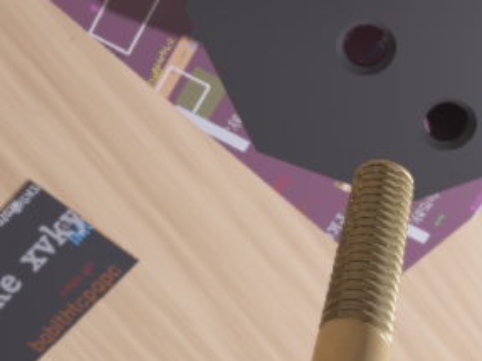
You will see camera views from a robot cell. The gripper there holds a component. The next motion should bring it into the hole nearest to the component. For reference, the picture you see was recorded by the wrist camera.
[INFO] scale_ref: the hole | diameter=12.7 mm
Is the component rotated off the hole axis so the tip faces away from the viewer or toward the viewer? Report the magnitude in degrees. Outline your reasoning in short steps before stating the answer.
Tip at (383,180)
30 mm back along its center line: (359,310)
If it were straight, that would be at (397,282)
The difference has a component of 29.4 px away from the viewer
At about 5.09 px/mm, that's 29.4 / 5.09 = 5.8 mm
Its rear end leans asin(5.8 / 30) = 11° that way, so its tip points toward the viewer
Answer: 11° toward

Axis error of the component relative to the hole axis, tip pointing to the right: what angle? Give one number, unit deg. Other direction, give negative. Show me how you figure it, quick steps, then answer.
Tip at (383,180)
30 mm back along its center line: (359,310)
If it were straight, that would be at (397,282)
The difference has a component of 42.2 px to the left
At about 6.21 px/mm, that's 42.2 / 6.21 = 6.8 mm
Its rear end leans asin(6.8 / 30) = 13° that way, so its tip points to the right
Answer: 13

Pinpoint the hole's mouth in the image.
(365,48)

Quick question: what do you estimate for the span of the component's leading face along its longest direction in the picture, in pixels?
60

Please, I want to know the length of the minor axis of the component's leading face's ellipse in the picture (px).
42

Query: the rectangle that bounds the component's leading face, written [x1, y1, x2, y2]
[354, 158, 413, 202]

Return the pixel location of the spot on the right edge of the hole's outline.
(388,44)

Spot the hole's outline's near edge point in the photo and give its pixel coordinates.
(363,26)

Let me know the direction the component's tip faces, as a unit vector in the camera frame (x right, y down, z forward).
[0.20, -0.53, 0.82]

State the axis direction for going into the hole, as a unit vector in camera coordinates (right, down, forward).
[0.00, -0.34, 0.94]

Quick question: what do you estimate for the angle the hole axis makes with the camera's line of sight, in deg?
23

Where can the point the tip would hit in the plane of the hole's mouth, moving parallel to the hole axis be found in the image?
(365,48)
